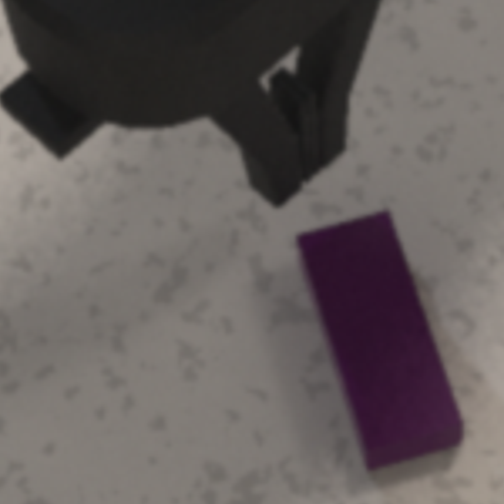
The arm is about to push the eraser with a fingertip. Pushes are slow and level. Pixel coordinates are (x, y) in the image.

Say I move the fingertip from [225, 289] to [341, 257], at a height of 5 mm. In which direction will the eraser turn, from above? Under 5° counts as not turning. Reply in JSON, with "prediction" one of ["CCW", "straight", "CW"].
{"prediction": "CW"}

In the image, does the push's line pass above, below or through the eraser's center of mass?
Above it

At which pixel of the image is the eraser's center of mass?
[378, 338]

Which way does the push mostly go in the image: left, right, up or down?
right
